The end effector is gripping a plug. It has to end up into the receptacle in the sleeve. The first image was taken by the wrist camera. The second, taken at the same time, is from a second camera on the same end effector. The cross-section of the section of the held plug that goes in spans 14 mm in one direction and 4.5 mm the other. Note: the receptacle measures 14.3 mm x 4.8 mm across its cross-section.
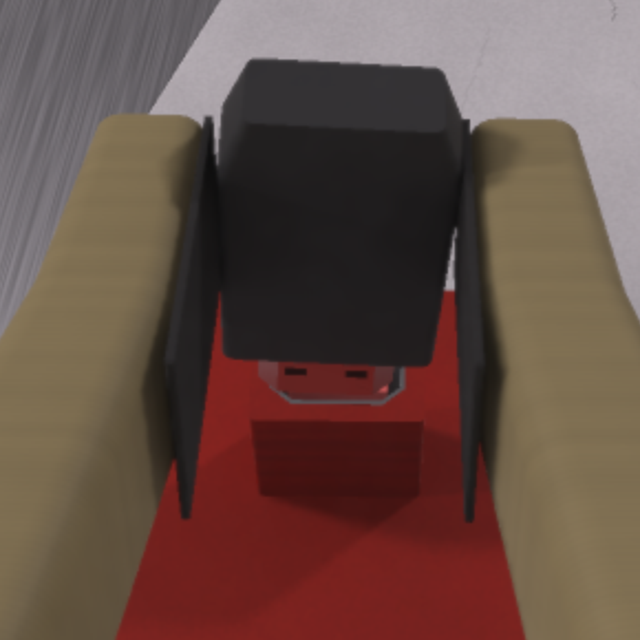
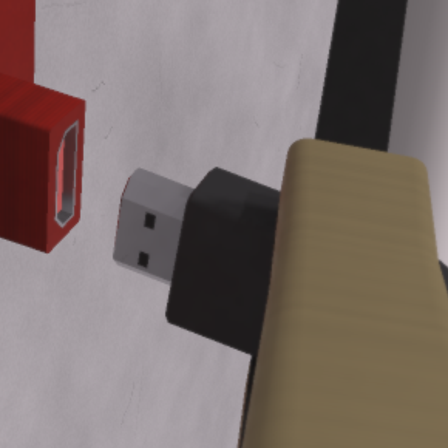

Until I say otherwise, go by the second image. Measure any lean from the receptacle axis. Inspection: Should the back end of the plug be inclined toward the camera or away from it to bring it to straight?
The back end should be inclined 2.2° toward the camera.
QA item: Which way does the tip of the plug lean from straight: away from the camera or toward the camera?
The tip leans 2.2° toward the camera.
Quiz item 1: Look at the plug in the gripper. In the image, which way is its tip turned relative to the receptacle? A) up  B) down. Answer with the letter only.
A
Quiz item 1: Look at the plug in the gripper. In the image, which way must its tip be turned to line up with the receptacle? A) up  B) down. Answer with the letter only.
B
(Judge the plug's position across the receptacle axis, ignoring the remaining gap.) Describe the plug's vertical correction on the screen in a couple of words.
Move it up
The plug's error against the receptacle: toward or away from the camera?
Toward
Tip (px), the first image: x=325, y=376
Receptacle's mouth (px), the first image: x=337, y=382
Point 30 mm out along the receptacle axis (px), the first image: x=332, y=219
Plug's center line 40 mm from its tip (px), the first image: x=342, y=124
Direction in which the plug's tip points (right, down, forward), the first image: [-0.07, 0.56, 0.82]
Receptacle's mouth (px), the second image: x=65, y=178
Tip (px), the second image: x=123, y=220
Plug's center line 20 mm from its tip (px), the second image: x=266, y=275
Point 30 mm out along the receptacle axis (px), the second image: x=274, y=247
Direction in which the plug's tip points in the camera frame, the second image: [-0.93, -0.36, 0.04]
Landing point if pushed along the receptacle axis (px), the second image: x=43, y=193
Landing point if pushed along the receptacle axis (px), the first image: x=327, y=429
